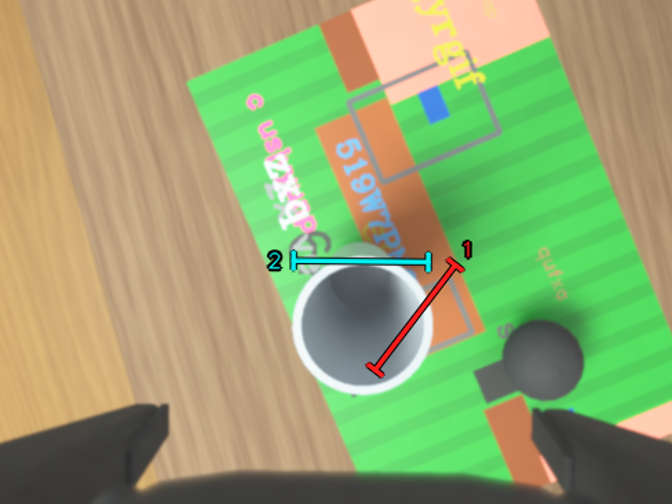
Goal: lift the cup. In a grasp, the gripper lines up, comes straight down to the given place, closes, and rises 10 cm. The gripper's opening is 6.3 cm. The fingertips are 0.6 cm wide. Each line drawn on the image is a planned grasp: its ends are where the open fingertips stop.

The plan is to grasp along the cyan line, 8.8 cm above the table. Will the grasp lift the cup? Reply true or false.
false
